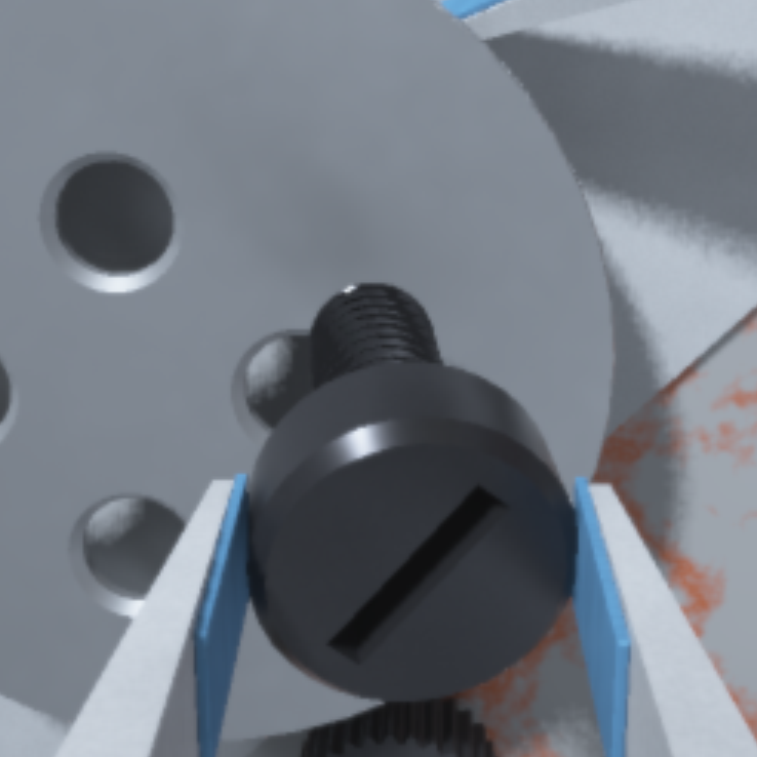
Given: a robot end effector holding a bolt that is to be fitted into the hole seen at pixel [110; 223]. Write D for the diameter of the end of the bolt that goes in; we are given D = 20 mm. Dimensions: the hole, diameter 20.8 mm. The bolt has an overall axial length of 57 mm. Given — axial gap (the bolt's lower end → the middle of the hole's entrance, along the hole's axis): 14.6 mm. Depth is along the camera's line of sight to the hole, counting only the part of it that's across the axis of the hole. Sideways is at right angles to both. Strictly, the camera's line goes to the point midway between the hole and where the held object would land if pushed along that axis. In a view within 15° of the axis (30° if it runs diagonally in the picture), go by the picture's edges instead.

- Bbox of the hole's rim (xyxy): [50, 164, 171, 280]
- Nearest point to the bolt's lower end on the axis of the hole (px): (84,251)

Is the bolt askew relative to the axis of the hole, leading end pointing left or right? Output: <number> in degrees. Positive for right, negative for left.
-10

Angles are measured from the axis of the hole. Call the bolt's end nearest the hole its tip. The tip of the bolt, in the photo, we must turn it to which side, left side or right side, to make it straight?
right
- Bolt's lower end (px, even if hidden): (370,336)
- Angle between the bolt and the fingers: 8°
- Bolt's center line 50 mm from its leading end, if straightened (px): (340,509)
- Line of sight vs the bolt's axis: 28°
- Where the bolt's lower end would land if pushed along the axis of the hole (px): (376,302)

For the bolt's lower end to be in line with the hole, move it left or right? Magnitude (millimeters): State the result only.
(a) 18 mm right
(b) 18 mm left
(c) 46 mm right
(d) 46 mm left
d
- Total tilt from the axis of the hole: 10°
